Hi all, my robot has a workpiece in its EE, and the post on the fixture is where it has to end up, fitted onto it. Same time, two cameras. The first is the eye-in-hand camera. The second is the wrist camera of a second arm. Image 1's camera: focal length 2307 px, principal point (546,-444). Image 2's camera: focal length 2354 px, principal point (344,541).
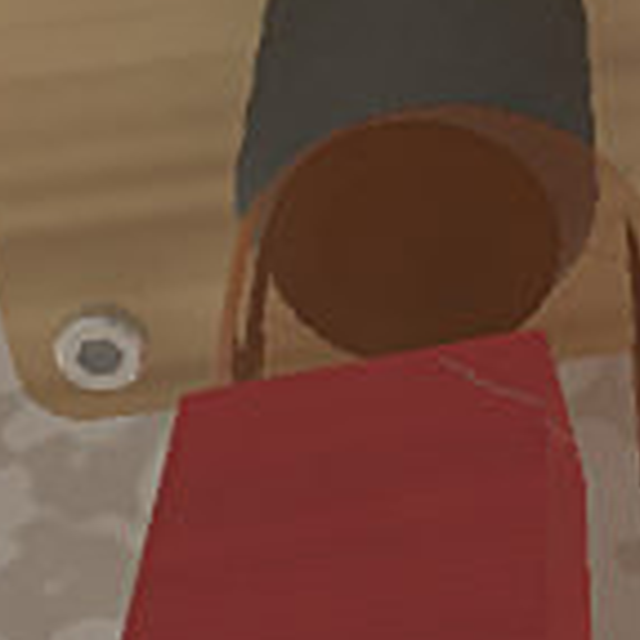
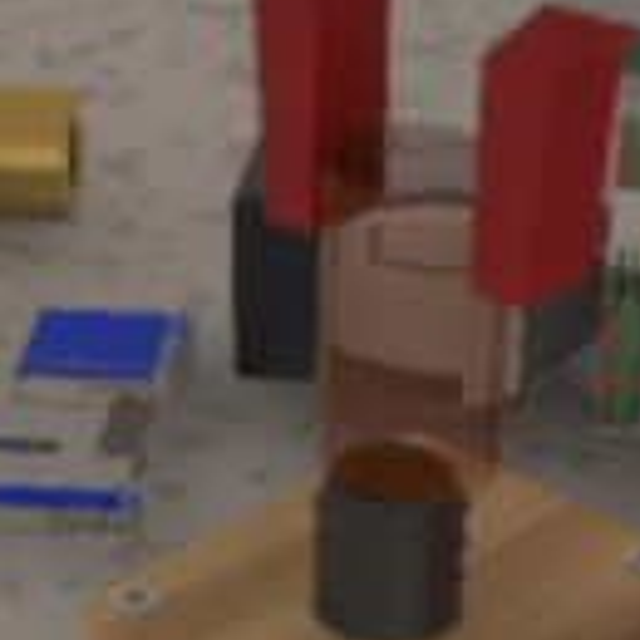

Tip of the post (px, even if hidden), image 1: (413,245)
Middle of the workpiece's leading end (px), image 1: (450,289)
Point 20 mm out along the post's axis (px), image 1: (395,567)
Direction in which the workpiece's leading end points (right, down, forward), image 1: [-0.02, -0.35, 0.94]
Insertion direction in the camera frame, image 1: [-0.02, -0.35, 0.94]
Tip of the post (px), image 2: (391,471)
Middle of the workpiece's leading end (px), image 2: (410,456)
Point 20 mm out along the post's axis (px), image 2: (396,310)
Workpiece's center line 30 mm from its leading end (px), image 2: (420,207)
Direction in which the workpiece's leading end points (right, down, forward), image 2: [-0.02, 0.85, 0.53]
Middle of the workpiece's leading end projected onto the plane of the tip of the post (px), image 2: (409,470)
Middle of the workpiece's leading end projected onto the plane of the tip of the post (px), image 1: (451,263)
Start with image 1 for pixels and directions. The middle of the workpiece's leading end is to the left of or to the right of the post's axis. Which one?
Right
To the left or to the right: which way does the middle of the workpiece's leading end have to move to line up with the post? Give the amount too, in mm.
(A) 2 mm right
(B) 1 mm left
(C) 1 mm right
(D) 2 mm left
D
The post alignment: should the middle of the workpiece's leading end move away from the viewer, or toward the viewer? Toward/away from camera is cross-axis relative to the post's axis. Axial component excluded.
Toward
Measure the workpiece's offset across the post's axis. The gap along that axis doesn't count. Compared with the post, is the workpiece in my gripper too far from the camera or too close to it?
It's too far from the camera.
